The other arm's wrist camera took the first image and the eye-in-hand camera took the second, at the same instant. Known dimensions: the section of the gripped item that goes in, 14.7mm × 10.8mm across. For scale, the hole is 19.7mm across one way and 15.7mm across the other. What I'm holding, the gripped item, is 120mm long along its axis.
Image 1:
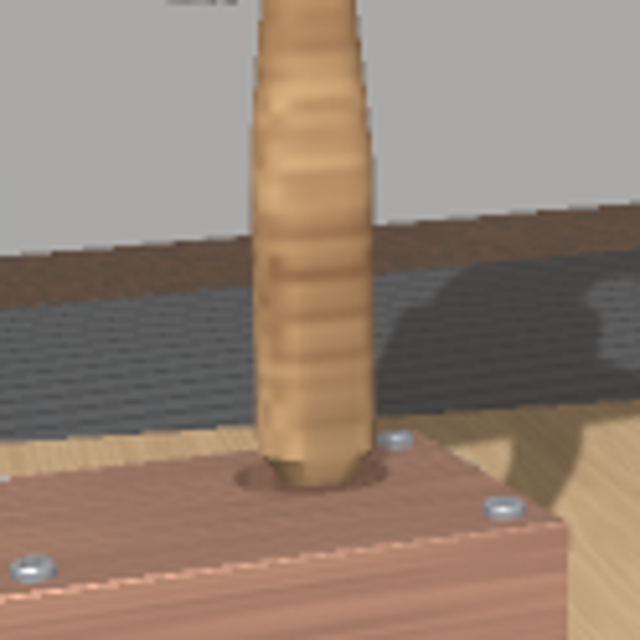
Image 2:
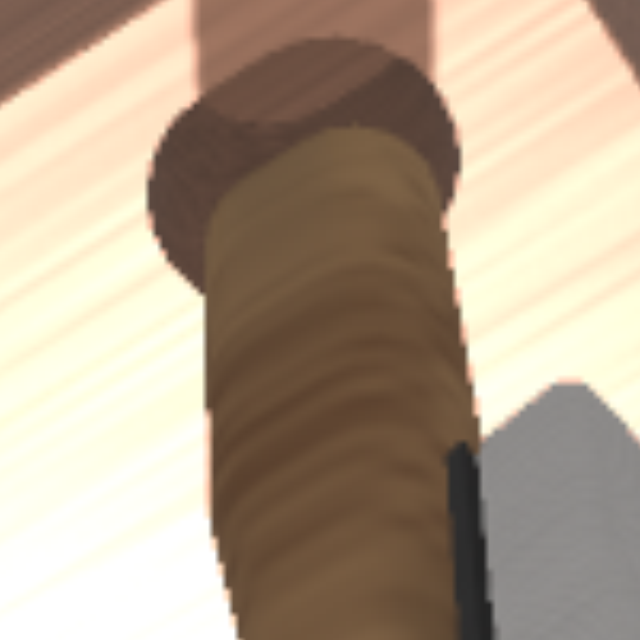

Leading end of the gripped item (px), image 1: [317, 477]
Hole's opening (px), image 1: [311, 474]
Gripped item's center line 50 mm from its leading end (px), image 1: [309, 67]
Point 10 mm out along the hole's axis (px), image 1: [310, 397]
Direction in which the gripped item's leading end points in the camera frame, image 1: [0.02, 0.96, 0.27]
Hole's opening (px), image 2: [303, 178]
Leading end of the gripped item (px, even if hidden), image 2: [321, 205]
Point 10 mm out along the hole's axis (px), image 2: [308, 239]
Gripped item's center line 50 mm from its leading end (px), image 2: [354, 578]
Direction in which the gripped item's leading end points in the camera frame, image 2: [-0.04, -0.45, 0.89]
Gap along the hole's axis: 0.1 mm
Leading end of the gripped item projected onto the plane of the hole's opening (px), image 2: [321, 204]
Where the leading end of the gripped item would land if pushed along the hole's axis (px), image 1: [317, 478]
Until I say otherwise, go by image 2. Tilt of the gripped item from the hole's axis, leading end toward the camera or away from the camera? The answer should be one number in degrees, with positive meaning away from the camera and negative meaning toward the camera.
0
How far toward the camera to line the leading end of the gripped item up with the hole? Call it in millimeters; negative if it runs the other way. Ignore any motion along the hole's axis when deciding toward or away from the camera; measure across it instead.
+1.7
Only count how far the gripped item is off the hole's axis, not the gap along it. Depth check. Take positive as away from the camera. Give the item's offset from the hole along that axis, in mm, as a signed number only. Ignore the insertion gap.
+1.7
